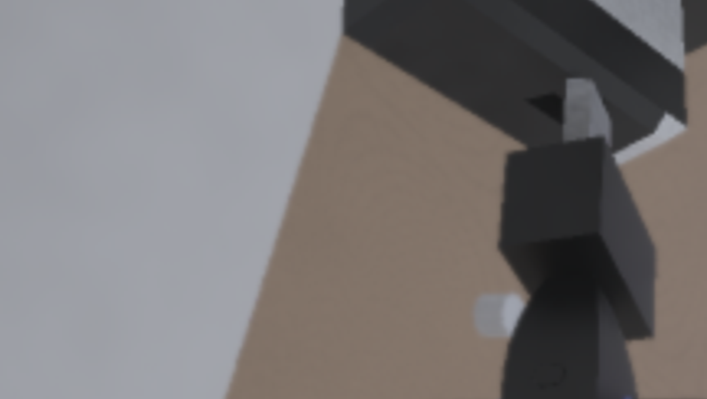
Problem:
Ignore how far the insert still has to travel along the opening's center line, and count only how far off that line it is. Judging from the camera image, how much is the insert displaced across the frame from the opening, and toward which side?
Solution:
2 mm toward the right
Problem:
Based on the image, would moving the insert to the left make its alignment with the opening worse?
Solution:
No
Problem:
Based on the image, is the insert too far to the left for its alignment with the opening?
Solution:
No
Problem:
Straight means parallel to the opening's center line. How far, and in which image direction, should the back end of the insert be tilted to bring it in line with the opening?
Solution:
3° to the right
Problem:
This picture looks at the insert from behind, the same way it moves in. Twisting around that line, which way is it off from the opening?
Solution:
Clockwise.
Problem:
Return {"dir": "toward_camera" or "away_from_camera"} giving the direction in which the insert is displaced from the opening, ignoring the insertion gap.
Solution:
{"dir": "toward_camera"}
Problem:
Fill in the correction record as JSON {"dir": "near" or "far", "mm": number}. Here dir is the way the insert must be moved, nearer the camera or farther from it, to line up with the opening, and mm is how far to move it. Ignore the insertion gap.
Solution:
{"dir": "far", "mm": 2}
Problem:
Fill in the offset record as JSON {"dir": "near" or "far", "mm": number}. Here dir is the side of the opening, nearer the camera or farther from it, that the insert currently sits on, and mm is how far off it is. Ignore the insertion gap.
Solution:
{"dir": "near", "mm": 2}
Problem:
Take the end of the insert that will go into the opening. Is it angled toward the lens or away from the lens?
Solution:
Away from the lens
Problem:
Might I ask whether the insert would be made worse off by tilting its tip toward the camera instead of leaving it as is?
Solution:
No
